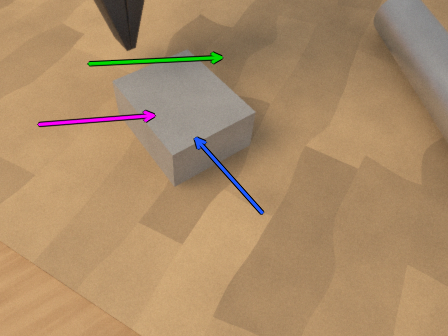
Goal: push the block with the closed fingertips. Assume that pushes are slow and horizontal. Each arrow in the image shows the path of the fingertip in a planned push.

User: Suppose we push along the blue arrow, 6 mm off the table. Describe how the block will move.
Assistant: It slides along with almost no turn.
